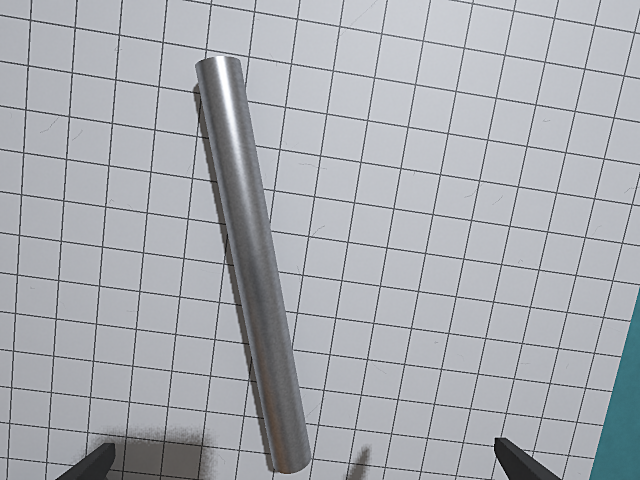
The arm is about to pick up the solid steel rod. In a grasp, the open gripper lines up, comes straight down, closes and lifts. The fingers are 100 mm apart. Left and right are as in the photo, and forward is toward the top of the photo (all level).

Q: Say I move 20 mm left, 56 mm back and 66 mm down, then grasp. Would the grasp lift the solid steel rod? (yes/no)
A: no
